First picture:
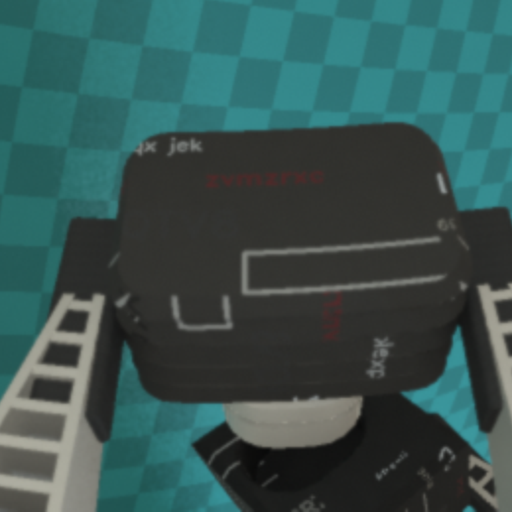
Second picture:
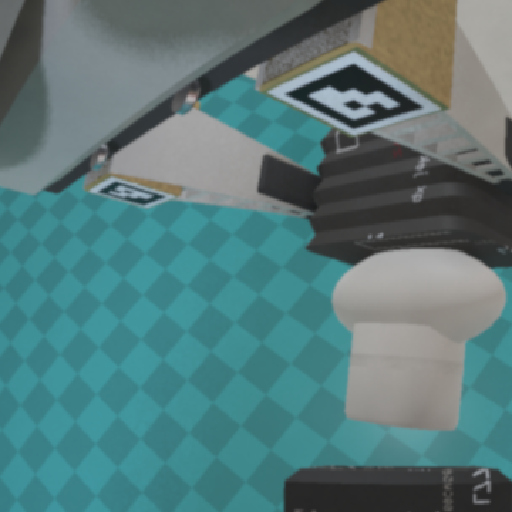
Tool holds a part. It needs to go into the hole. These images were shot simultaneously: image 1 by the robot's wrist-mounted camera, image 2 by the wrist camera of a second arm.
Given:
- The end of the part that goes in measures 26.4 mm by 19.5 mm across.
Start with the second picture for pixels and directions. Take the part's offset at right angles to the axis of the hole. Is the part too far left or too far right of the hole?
right

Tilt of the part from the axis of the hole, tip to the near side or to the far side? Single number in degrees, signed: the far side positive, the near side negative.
+8

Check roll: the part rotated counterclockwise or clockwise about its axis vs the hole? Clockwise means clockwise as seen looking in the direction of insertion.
Clockwise

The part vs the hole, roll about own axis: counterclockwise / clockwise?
Clockwise

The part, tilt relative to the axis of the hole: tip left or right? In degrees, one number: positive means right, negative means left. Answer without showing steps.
-5

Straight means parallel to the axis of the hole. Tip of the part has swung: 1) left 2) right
1

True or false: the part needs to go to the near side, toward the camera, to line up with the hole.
True

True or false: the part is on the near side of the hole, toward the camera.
False
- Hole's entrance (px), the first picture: [300, 436]
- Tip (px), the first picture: [292, 406]
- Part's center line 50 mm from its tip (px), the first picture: [288, 275]
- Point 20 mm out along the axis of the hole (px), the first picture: [282, 396]
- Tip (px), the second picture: [399, 423]
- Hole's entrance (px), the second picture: [391, 467]
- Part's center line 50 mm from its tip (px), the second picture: [420, 204]
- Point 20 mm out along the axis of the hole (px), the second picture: [391, 376]
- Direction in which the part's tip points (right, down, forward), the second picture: [-0.10, 0.98, -0.14]
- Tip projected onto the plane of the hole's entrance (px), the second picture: [399, 467]
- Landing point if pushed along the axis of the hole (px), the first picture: [300, 425]
